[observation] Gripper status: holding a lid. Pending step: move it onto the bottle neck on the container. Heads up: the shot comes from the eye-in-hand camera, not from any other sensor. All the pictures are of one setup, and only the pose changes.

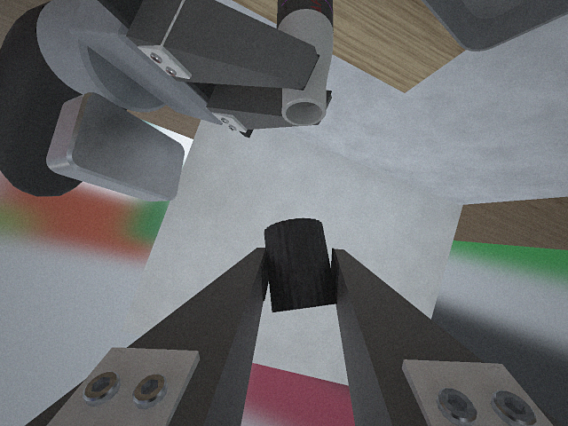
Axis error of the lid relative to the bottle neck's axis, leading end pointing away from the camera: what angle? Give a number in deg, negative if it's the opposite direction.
8
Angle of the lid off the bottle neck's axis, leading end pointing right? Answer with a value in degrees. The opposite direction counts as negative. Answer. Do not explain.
-9
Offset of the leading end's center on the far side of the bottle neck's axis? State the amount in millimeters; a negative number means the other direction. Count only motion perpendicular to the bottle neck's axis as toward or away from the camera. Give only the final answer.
5.8
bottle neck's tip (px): (303, 114)
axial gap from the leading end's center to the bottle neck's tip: 49.5 mm

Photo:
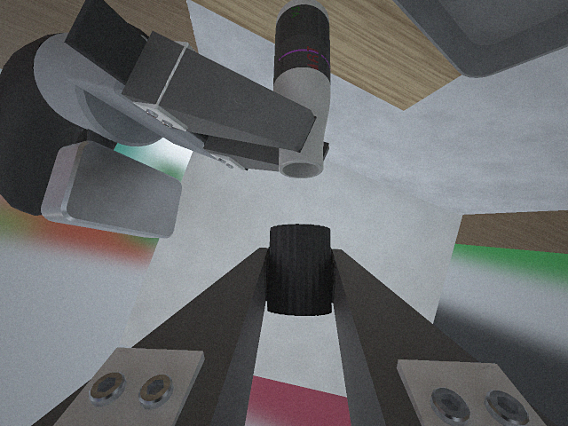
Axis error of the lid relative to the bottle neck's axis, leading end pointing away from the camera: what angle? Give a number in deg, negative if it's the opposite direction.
0
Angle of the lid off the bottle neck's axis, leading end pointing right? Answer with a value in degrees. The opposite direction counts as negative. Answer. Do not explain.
0
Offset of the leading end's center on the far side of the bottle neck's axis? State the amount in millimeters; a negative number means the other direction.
0.0
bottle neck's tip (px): (300, 170)
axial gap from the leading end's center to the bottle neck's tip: 25.6 mm

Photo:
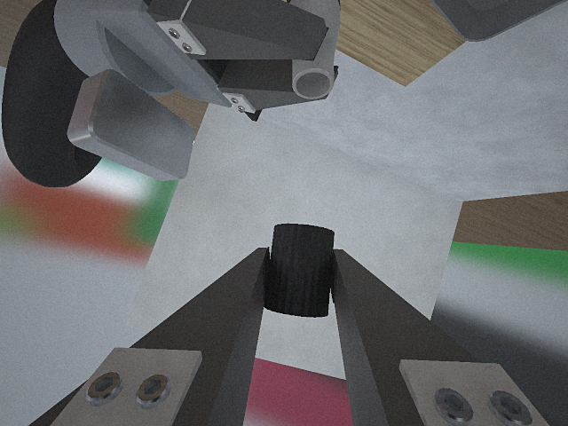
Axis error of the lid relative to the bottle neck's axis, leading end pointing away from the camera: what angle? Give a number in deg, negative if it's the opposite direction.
0
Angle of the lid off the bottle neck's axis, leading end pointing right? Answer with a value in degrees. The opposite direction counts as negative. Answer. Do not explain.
5
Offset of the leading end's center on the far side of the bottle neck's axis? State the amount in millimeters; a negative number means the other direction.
0.6
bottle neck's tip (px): (312, 85)
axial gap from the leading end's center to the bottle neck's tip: 67.3 mm

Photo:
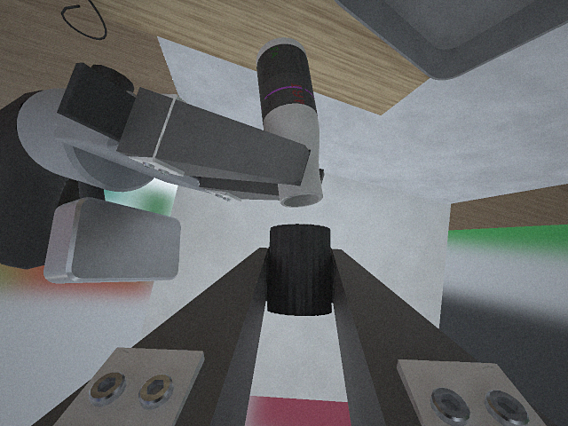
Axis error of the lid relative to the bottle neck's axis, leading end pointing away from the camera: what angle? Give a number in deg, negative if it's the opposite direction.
-2
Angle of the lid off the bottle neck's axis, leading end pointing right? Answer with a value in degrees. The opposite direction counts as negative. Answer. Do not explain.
8
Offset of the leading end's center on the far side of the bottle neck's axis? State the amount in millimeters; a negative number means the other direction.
-5.2
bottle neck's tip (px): (301, 201)
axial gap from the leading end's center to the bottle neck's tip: 13.7 mm

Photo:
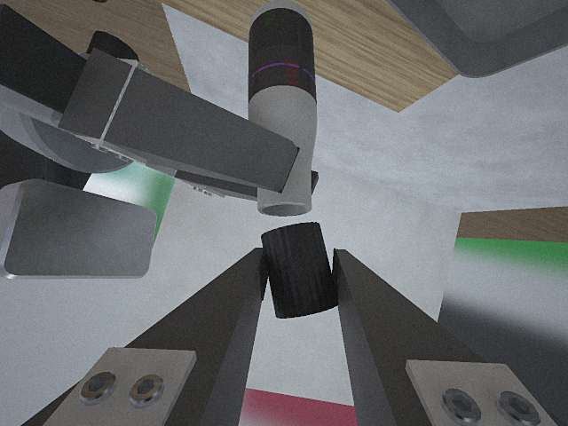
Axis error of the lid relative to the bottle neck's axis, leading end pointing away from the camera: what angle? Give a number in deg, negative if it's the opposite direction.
0
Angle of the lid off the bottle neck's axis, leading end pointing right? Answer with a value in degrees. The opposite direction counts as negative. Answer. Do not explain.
-10
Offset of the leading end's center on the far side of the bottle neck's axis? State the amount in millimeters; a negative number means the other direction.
15.0
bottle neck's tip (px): (284, 210)
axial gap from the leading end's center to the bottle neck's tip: 4.6 mm

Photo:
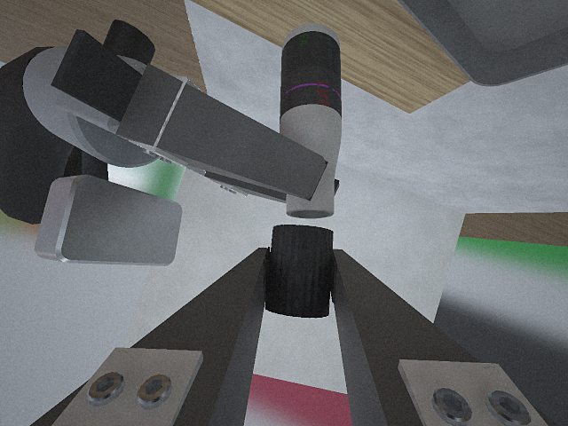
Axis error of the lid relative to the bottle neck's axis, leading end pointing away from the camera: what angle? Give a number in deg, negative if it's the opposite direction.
1
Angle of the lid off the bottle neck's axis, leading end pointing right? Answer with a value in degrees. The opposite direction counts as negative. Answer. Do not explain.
4
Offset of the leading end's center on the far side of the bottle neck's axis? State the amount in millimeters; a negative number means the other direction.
1.9
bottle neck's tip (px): (309, 214)
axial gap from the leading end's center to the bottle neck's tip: 6.0 mm

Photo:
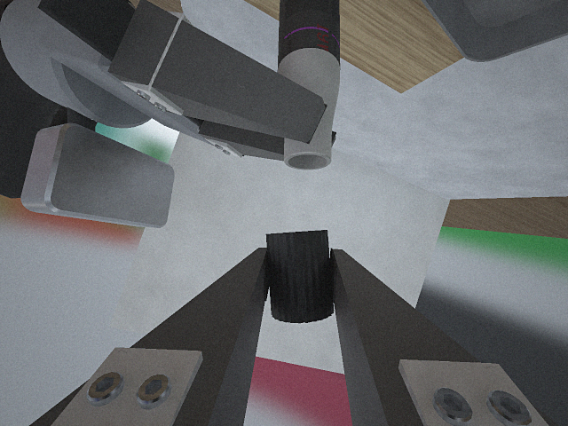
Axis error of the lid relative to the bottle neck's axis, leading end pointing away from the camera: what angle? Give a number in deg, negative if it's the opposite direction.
-5
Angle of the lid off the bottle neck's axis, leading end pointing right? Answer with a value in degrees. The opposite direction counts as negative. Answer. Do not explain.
-5
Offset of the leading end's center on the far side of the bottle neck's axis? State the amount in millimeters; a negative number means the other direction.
2.1
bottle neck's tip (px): (307, 162)
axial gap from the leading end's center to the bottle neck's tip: 28.0 mm

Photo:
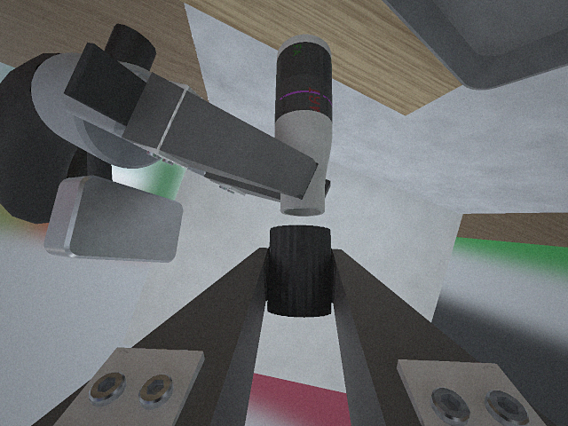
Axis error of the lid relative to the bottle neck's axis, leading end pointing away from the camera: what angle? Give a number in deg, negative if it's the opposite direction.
0
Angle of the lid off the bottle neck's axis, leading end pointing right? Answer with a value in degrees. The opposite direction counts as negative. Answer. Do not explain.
0
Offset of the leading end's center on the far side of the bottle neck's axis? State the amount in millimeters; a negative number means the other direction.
-4.8
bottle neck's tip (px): (302, 212)
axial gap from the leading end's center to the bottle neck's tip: 8.2 mm
